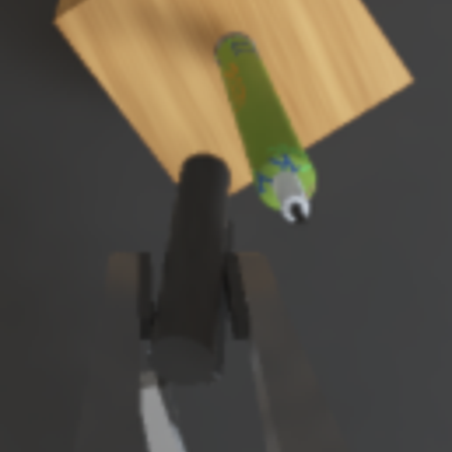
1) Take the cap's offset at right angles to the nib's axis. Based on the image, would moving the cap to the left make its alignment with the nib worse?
Yes
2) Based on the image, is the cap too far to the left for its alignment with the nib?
Yes
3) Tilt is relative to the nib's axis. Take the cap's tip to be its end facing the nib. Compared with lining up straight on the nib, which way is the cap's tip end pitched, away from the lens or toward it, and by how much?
Toward the lens, 7°
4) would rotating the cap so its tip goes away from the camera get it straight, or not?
yes
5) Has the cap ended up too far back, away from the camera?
No
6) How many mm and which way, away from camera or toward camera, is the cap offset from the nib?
19 mm toward the camera.
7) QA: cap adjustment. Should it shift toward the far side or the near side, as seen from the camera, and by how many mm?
Far side, 19 mm
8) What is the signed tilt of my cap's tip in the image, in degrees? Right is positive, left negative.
13°
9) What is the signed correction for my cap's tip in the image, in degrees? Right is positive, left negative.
-13°
